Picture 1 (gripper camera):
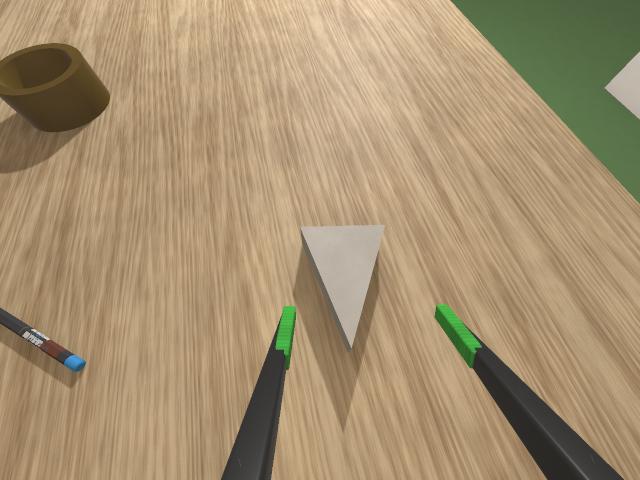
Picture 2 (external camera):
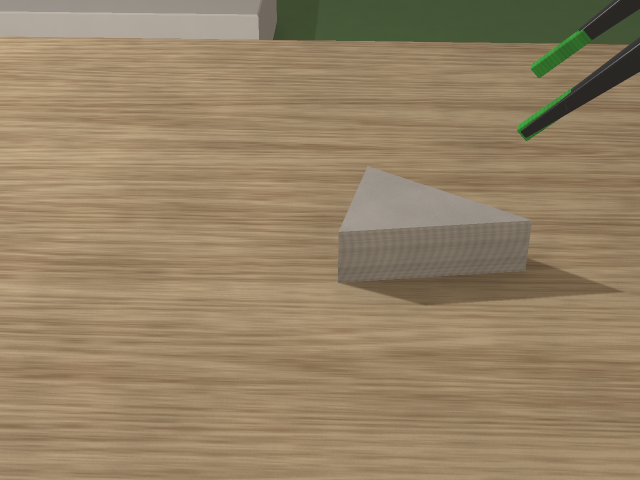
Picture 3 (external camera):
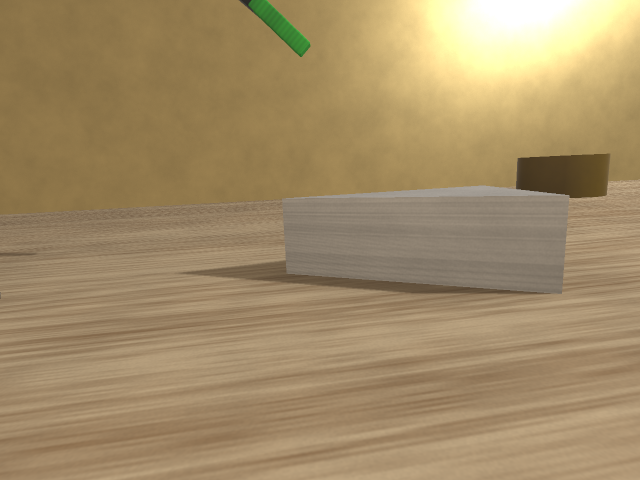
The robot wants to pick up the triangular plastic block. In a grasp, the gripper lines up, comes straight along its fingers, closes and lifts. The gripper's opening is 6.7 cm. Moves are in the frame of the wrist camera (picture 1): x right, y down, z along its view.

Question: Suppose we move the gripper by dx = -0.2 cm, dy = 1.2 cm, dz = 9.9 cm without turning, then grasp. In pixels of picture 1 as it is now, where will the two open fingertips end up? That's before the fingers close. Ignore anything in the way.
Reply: [303, 295] and [383, 294]

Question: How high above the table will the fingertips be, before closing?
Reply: 0.7 cm

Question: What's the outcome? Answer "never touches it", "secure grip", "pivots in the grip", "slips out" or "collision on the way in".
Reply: secure grip

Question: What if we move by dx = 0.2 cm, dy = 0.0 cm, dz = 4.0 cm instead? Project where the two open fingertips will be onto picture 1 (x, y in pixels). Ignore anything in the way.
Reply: [304, 295] and [411, 294]

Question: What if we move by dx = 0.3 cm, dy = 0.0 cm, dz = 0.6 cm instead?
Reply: [301, 309] and [434, 308]

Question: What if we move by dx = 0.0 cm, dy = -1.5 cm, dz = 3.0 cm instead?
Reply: [300, 273] and [413, 272]

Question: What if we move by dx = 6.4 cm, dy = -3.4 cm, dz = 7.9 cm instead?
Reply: [388, 240] and [475, 239]

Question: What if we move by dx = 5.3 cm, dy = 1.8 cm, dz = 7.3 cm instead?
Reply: [374, 310] and [464, 309]

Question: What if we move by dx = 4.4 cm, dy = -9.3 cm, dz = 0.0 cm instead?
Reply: [387, 119] and [526, 118]
